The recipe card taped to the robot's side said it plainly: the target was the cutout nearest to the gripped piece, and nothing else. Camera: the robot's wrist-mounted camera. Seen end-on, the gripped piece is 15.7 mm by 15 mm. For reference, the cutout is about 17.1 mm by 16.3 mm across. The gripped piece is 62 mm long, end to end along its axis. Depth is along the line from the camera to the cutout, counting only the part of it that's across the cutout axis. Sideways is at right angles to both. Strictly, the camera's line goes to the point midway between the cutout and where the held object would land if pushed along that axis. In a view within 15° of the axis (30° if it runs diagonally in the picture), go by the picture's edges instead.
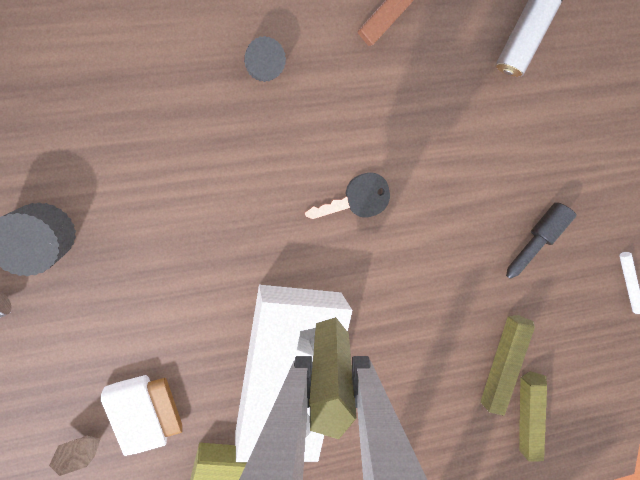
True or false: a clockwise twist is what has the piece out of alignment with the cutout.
False

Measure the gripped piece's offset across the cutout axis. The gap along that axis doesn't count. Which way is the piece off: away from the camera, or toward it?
toward

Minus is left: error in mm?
9.7 mm

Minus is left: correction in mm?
-9.7 mm

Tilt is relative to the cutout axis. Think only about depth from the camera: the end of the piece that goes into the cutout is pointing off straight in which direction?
Away from the camera

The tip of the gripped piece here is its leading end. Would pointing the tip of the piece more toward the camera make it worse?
No

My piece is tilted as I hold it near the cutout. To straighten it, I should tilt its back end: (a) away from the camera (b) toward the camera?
a

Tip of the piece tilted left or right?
Right

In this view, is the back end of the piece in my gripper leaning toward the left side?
Yes

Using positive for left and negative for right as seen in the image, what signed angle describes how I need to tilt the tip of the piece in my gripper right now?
11.2°
